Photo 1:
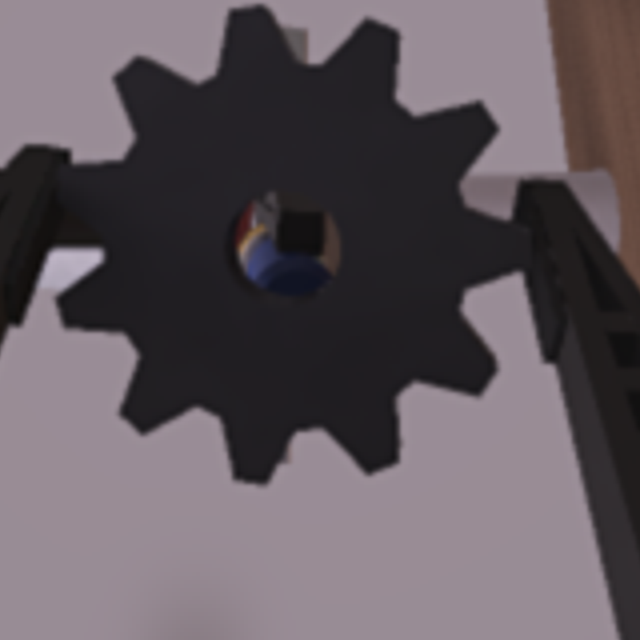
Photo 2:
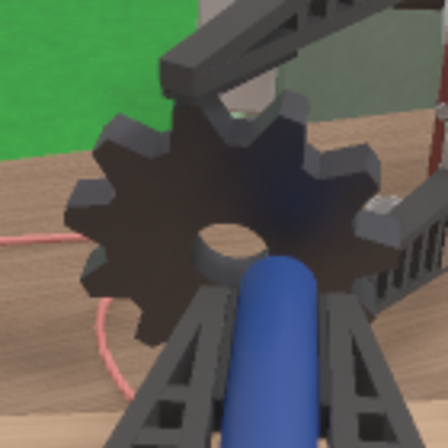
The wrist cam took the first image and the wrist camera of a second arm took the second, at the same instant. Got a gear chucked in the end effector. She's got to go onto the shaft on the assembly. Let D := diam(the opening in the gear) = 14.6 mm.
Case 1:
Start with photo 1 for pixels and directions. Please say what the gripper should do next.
Tilt the gear's rear end 10 deg right and 3 deg toward the top of the picture, pivoting on its leading end. Move the gear 1.0 mm right and 9.3 mm toward the bottom of the picture. Then guide it straight on.
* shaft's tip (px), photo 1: (296, 305)
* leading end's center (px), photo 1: (290, 241)
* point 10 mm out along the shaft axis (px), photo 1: (299, 315)
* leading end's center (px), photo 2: (229, 256)
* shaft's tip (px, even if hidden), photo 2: (278, 284)
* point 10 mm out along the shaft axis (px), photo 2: (280, 256)
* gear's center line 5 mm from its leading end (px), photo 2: (233, 239)
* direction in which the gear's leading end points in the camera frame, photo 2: [-0.11, 0.68, -0.72]
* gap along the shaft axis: 6.5 mm
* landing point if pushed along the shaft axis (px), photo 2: (226, 274)
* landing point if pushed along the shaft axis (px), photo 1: (288, 238)

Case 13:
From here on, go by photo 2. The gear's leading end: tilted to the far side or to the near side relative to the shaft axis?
far side

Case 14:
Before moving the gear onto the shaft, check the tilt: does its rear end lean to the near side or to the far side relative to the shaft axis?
near side
